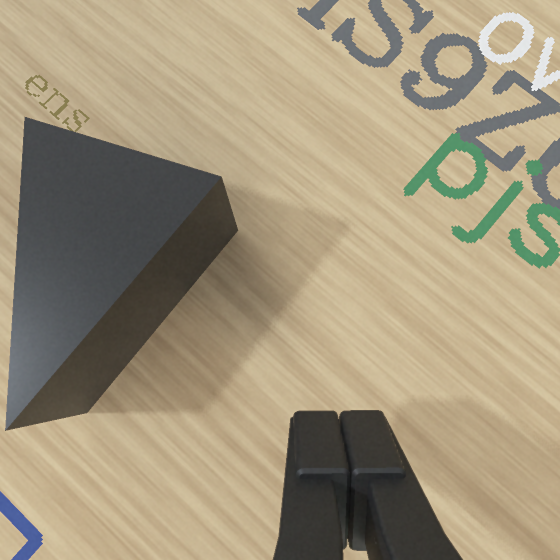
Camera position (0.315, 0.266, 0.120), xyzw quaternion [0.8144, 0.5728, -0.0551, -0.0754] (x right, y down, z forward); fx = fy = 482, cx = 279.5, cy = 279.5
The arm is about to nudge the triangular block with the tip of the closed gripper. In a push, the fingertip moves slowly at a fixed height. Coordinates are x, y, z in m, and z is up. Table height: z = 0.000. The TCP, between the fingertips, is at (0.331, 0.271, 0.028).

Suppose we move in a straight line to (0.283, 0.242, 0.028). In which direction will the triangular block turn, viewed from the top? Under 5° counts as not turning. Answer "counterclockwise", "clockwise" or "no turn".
no turn

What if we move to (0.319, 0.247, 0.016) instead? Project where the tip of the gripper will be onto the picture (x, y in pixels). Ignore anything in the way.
(204, 421)
